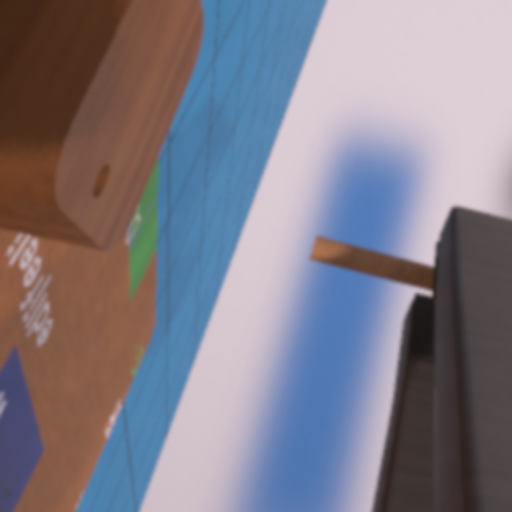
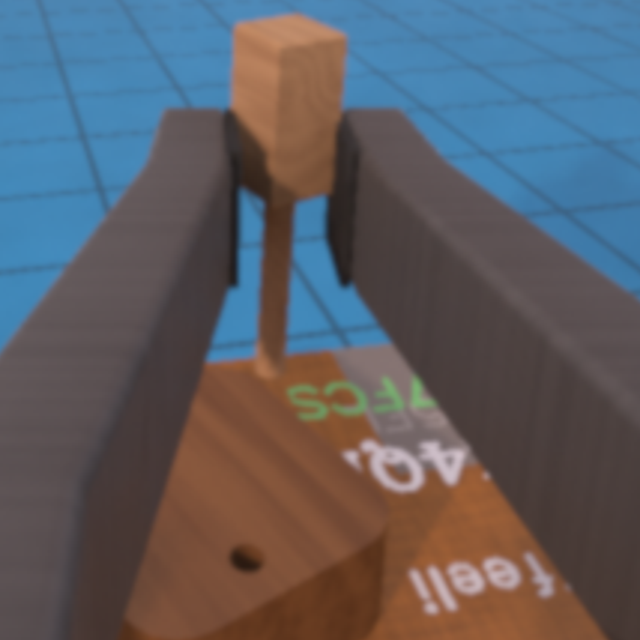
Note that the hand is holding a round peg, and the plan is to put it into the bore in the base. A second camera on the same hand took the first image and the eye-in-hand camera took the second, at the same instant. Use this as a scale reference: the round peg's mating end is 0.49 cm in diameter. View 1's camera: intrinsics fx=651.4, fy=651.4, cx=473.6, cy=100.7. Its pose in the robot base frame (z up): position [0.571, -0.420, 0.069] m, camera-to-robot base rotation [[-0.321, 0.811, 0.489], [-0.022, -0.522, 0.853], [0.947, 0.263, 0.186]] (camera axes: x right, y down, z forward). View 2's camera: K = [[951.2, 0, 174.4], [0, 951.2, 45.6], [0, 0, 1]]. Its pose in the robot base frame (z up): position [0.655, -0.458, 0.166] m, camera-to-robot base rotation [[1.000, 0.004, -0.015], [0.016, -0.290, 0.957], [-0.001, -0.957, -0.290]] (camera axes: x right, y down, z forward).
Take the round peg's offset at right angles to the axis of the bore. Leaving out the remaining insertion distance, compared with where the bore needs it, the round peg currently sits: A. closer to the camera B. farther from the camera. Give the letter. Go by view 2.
A

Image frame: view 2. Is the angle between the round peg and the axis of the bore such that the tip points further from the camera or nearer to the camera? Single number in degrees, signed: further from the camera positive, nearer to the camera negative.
2

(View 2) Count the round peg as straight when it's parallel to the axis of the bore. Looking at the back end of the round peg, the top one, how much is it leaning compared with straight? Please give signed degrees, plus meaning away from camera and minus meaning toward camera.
-2°

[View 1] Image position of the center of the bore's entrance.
[101, 181]

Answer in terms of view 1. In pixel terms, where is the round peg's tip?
[312, 247]

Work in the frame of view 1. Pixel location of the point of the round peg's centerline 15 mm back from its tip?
[385, 266]

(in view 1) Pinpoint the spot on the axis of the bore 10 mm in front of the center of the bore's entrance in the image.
[157, 193]

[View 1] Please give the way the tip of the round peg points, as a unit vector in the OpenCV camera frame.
[-0.94, -0.29, -0.17]

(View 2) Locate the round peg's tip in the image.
[270, 369]

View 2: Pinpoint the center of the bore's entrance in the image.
[247, 558]

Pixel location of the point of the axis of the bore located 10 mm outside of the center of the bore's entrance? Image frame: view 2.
[248, 512]

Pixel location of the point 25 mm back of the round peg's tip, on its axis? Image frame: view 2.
[278, 233]

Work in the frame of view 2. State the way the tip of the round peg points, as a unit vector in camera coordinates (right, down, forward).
[-0.02, 0.95, 0.32]

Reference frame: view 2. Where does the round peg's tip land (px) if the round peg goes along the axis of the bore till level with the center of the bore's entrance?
[263, 567]

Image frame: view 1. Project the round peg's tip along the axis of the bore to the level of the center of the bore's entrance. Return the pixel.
[95, 199]

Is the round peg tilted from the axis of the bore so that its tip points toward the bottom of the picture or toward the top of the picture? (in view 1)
up
